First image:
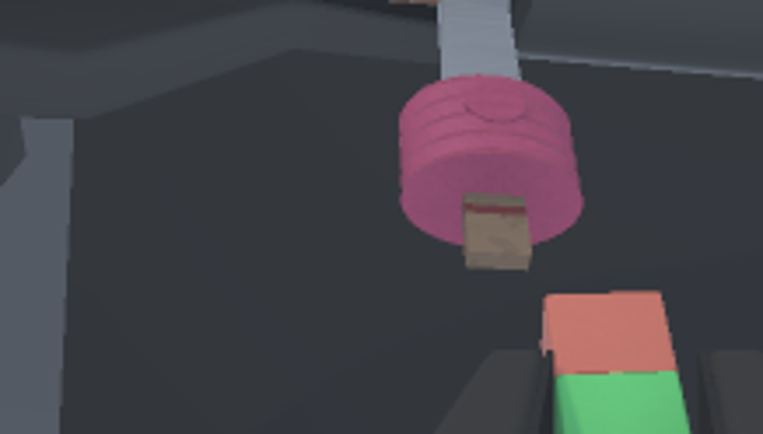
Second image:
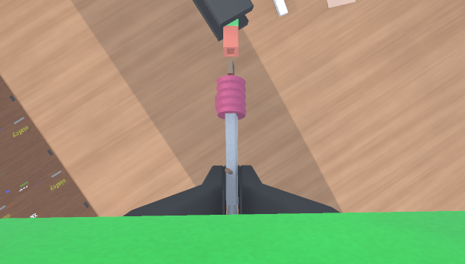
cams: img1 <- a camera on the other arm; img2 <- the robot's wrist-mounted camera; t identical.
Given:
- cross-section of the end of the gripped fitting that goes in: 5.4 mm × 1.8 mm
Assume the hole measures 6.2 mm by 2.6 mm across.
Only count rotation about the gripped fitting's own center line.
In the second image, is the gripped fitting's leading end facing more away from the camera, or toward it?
away

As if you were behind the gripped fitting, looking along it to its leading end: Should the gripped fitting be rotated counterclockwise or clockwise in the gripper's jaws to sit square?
clockwise
